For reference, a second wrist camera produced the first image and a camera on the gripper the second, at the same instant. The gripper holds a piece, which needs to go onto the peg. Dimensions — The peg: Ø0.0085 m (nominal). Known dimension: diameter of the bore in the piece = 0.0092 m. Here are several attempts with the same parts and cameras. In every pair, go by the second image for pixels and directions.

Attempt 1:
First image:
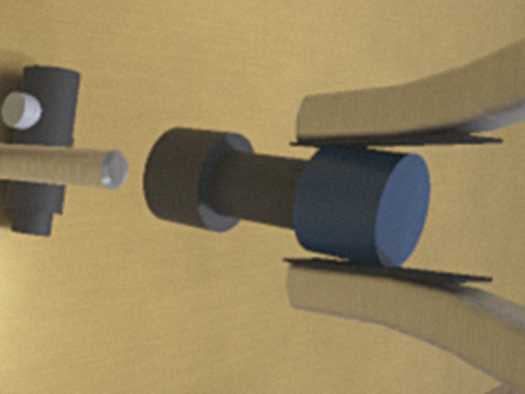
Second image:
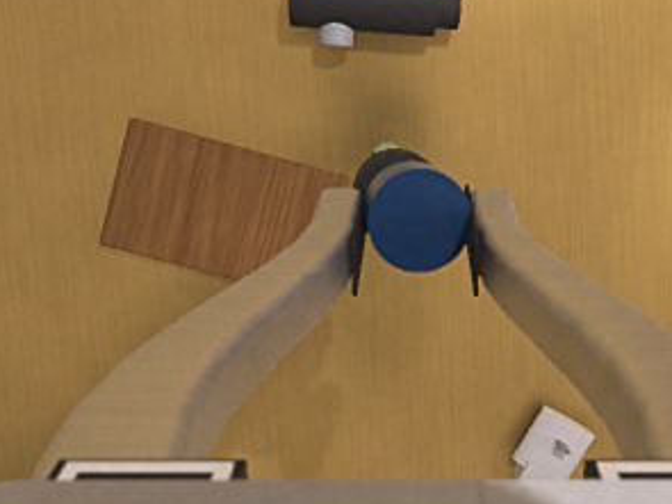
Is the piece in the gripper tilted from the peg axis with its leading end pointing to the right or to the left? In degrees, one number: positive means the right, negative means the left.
-4.1
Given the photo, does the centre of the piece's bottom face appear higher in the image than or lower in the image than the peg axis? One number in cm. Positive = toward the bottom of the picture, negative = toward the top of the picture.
-0.18
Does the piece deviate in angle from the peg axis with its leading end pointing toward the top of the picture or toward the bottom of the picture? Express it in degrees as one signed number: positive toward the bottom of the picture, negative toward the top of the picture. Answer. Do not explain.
0.4

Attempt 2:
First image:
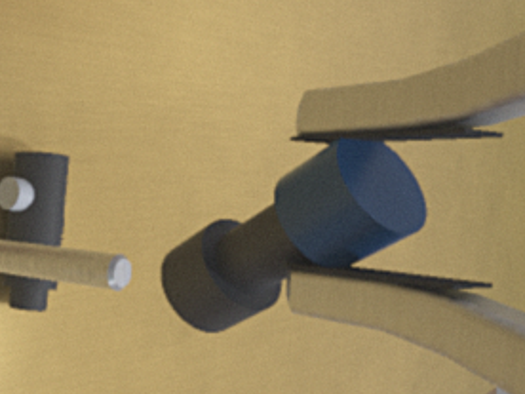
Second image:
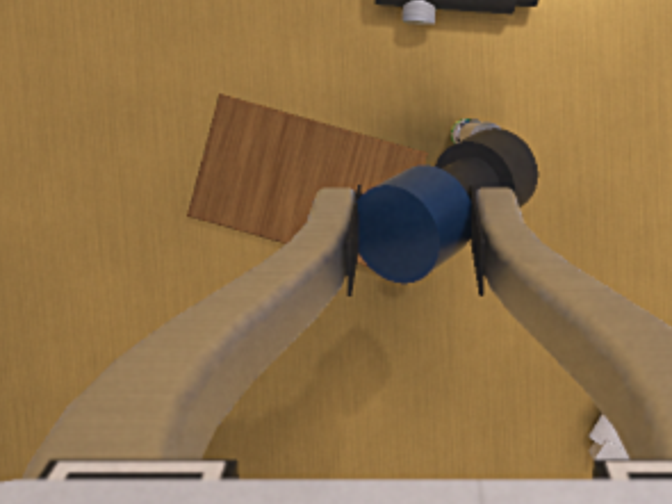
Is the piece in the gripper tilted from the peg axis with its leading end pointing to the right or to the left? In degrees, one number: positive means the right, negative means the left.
30.1
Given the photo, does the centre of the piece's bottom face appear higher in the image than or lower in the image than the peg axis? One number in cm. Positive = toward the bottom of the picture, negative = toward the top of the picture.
0.61
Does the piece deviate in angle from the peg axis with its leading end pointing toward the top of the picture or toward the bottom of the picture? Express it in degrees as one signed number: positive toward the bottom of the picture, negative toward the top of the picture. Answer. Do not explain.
-12.2

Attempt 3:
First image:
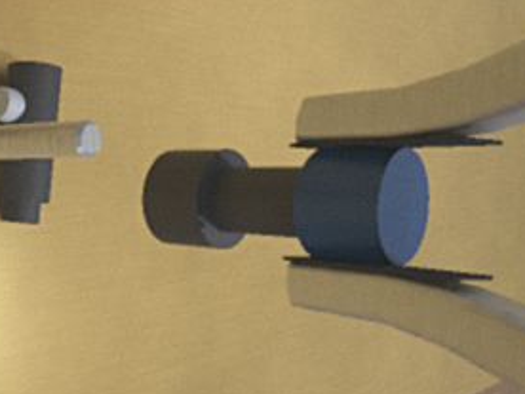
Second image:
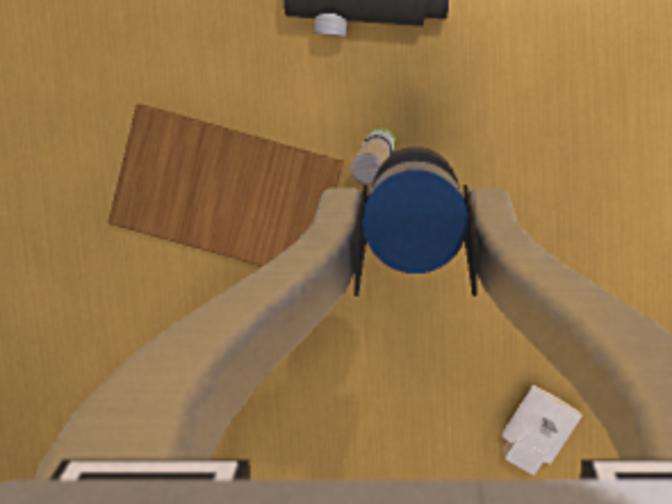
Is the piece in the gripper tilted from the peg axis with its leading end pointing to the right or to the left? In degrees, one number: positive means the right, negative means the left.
0.0
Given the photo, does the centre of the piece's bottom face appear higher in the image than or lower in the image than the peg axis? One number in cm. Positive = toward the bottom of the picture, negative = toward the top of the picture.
0.15
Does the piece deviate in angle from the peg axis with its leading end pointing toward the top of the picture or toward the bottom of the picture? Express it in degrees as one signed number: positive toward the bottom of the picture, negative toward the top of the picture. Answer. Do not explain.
0.0
